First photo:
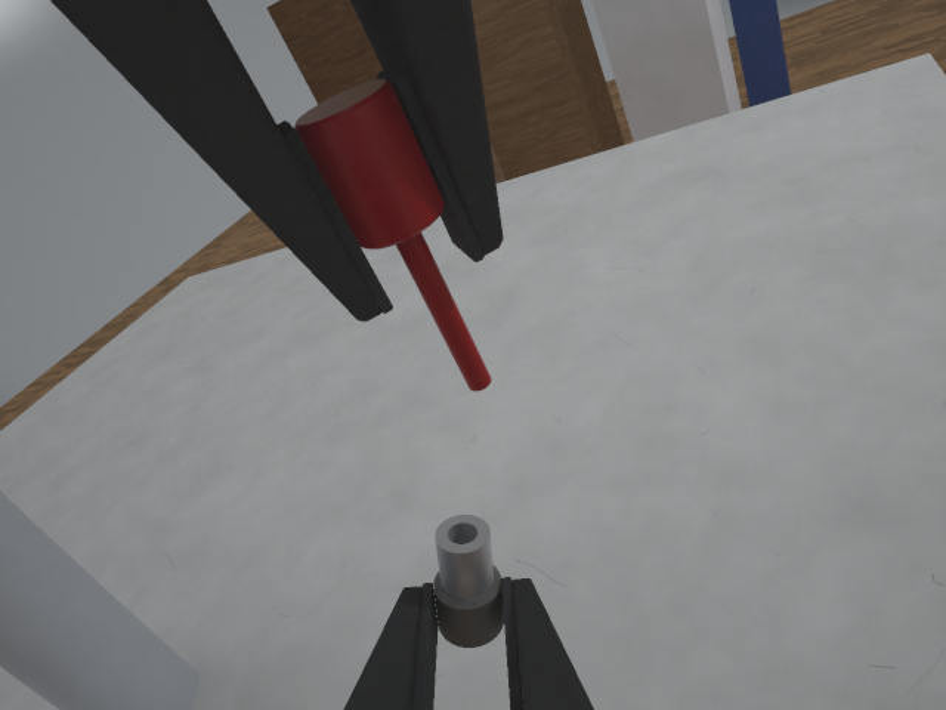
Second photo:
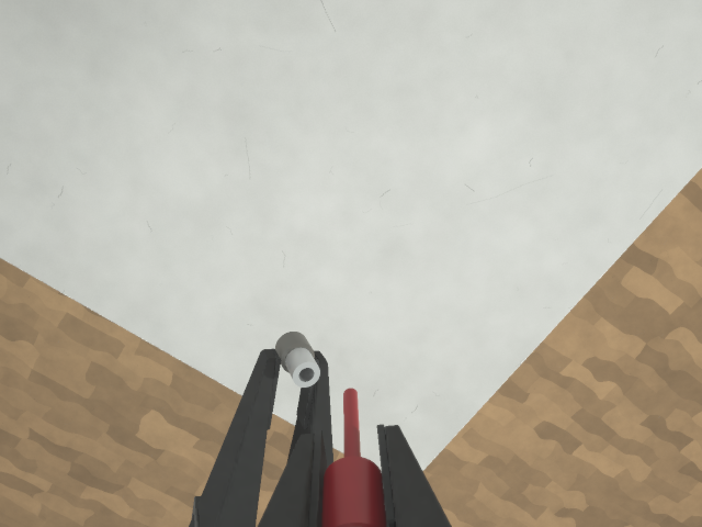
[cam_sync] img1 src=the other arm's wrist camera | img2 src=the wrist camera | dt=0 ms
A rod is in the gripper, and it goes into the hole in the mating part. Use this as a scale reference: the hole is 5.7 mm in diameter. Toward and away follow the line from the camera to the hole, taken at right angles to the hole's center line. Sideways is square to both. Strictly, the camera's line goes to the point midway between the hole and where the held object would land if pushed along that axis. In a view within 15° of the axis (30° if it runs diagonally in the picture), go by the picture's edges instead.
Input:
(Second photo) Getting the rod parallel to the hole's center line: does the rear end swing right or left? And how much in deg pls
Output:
19° right
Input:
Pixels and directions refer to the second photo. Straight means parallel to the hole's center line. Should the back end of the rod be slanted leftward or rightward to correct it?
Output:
It should be slanted rightward.
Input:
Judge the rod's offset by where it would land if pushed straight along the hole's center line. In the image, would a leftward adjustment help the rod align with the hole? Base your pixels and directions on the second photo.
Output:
Yes
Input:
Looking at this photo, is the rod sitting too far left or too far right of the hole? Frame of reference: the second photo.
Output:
It's sitting too far right.
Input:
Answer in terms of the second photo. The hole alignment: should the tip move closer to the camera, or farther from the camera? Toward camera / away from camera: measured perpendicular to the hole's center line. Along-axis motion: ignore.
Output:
Farther
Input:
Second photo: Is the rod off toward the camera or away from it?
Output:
toward
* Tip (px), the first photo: (480, 384)
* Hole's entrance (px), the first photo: (462, 533)
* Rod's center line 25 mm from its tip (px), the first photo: (423, 269)
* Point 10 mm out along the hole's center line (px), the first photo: (458, 490)
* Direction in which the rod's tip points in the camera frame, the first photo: [0.36, 0.76, 0.54]
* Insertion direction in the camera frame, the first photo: [0.06, 0.89, 0.45]
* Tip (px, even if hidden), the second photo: (350, 393)
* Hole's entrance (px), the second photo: (306, 374)
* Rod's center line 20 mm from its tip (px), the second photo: (351, 438)
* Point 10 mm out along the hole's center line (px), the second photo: (314, 389)
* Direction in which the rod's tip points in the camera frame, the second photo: [-0.03, -0.38, 0.92]
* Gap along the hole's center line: 26.7 mm
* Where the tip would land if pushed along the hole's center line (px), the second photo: (324, 353)
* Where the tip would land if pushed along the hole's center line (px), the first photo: (489, 501)
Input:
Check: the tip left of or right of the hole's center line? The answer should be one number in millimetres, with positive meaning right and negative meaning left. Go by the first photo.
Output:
5.7
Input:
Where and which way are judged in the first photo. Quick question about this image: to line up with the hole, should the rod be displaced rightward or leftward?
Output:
It should be displaced leftward.
